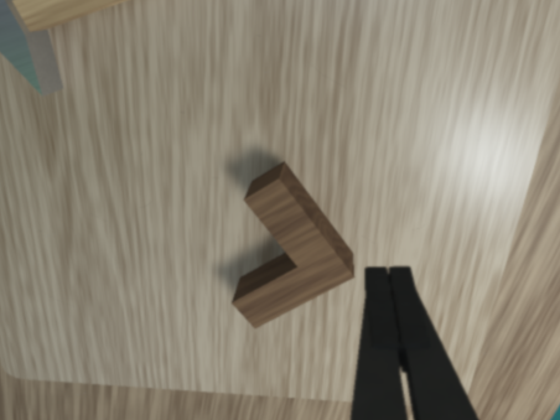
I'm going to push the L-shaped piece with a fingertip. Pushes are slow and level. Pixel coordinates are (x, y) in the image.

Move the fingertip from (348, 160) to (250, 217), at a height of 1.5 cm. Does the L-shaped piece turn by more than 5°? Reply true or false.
true
